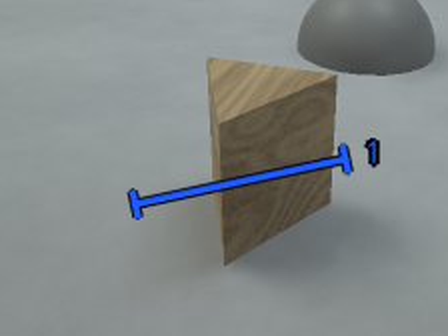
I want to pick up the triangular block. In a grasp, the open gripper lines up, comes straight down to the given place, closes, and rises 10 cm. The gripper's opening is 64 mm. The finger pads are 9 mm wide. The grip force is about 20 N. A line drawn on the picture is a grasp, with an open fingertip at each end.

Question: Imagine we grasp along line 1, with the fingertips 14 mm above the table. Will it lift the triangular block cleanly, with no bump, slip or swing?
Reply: Yes
